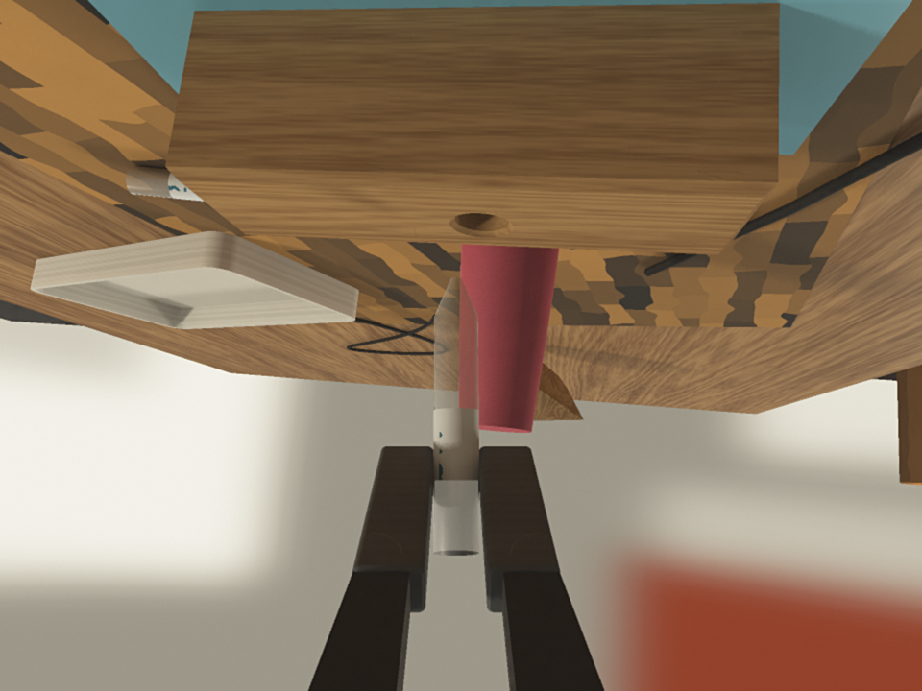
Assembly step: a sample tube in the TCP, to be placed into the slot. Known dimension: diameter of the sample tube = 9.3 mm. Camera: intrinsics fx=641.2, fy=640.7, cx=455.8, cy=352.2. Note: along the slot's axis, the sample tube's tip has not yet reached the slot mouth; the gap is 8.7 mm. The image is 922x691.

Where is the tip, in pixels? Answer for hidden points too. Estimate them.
(456, 279)
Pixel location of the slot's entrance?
(481, 225)
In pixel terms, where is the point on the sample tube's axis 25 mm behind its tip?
(456, 393)
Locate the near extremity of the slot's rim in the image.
(482, 215)
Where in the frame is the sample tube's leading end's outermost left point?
(450, 279)
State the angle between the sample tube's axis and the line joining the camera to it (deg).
72.4 degrees
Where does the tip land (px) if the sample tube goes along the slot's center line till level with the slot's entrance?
(460, 241)
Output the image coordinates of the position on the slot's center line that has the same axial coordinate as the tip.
(477, 266)
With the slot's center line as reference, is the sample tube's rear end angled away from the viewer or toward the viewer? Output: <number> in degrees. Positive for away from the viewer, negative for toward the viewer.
-1.0
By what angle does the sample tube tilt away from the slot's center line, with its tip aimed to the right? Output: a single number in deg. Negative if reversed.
-5.4
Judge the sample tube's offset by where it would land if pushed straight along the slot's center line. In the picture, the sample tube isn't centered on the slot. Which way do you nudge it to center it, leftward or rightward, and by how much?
Rightward, 4.1 mm
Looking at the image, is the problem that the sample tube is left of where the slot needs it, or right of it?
It's left of it.
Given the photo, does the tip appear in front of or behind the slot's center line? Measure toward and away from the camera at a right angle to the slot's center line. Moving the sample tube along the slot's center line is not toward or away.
Behind
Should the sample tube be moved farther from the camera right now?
No
